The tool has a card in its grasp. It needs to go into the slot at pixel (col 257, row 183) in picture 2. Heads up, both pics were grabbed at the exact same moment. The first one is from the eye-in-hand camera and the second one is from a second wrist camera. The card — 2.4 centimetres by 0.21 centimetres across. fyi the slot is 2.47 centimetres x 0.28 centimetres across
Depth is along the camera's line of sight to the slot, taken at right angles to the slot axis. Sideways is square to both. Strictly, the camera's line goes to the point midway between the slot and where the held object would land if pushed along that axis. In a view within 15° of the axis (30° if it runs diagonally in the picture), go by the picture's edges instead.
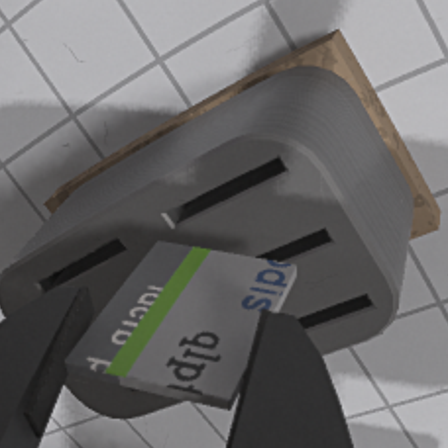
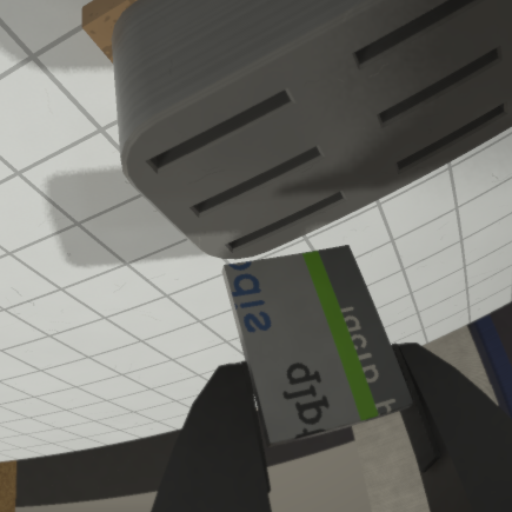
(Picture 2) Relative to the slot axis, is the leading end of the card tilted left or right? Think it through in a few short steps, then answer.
Leading end at (287, 257)
30 mm back along its center line: (340, 415)
If it were straight, that would be at (330, 417)
The difference has a component of 10.7 px right
At about 6.71 px/mm, that's 10.7 / 6.71 = 1.6 mm
Its tail end leans asin(1.6 / 30) = 3° that way, so its leading end points left
=> left

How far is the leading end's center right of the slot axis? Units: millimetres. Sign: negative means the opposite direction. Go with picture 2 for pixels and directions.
1.4

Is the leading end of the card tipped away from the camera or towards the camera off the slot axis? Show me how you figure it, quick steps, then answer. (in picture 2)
Leading end at (287, 257)
30 mm back along its center line: (340, 415)
If it were straight, that would be at (330, 417)
The difference has a component of 1.6 px away from the camera
At about 1.5 px/mm, that's 1.6 / 1.5 = 1.1 mm
Its tail end leans asin(1.1 / 30) = 2° that way, so its leading end points towards the camera
=> towards

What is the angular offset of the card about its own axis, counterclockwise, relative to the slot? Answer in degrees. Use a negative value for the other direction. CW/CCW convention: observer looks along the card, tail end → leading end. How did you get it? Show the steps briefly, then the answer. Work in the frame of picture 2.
Across its leading end, its midline runs from (222, 267) to (346, 247)
Matched to the slot, that would run from (227, 285) to (348, 226)
So it's rolled about 34° clockwise
=> -34

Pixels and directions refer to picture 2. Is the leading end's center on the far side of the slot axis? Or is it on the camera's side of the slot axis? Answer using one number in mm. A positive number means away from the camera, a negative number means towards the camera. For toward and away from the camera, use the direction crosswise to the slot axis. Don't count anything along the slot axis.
8.6
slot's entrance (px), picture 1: (269, 260)
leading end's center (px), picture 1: (226, 257)
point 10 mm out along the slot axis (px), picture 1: (254, 292)
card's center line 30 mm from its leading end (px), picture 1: (149, 376)
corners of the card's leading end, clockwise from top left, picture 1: (158, 240), (297, 264), (296, 275), (159, 250)
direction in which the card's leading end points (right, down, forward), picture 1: [0.21, -0.63, 0.75]
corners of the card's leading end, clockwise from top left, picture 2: (223, 264), (348, 243), (345, 250), (221, 270)
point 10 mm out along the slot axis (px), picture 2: (270, 227)
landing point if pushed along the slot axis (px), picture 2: (272, 208)
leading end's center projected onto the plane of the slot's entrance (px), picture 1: (244, 221)

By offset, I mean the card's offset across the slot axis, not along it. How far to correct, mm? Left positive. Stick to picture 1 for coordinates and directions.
-6.9 mm
